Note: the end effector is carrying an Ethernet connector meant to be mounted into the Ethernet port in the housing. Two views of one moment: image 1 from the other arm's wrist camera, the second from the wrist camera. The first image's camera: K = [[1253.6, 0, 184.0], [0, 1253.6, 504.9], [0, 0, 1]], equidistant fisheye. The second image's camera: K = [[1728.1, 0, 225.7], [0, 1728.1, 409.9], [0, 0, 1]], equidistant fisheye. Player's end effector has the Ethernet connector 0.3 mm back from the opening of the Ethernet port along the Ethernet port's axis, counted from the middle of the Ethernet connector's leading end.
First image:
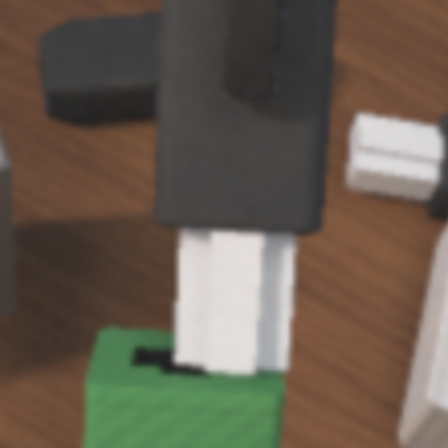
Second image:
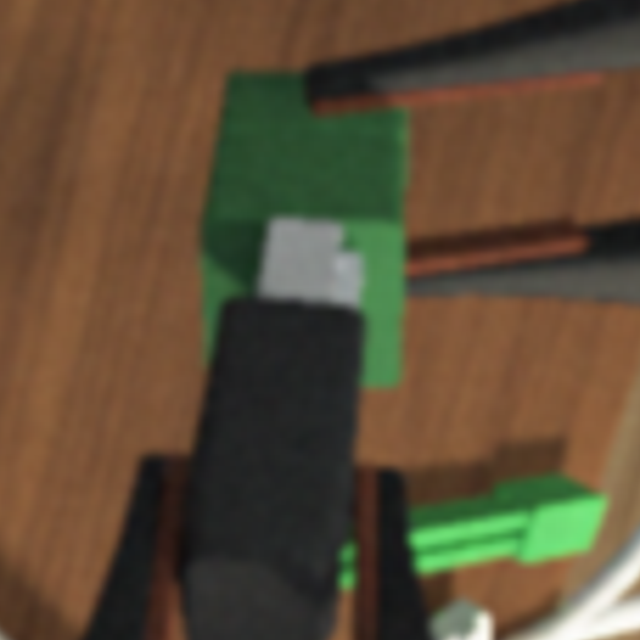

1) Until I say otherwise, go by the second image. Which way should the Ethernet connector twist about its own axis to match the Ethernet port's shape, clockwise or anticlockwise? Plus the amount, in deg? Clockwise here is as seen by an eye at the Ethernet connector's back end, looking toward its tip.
anticlockwise, 4°
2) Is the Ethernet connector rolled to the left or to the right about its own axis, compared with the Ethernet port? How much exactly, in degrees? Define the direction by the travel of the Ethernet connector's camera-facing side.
right, 4°
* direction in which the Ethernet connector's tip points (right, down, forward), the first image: [-0.04, 0.92, 0.39]
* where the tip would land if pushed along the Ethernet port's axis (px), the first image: (232, 362)
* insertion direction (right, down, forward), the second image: [0.09, -0.65, 0.75]
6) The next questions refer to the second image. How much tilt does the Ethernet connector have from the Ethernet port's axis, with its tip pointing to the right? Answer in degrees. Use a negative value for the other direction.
2
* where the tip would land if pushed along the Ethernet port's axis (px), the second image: (304, 266)
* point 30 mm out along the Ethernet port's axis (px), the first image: (203, 78)
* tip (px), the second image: (304, 268)
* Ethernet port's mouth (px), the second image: (302, 306)
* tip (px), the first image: (232, 359)
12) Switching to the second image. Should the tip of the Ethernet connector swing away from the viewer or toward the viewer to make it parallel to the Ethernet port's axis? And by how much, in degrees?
away, 1°
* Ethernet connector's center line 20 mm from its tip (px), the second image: (284, 406)
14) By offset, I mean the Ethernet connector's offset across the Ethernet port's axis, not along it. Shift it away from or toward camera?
Away
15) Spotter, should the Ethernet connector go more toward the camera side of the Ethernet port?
No
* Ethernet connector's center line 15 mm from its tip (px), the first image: (239, 221)
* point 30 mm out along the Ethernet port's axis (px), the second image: (283, 522)
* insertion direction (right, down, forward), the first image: [-0.05, 0.91, 0.42]
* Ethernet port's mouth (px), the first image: (187, 359)
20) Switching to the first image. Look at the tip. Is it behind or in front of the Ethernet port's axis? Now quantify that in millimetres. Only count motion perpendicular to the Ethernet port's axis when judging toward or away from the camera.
0 mm
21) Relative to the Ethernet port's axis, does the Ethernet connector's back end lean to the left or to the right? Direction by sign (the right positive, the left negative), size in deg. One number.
-1
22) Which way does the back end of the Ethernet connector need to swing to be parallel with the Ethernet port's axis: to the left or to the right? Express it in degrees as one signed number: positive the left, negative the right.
-1
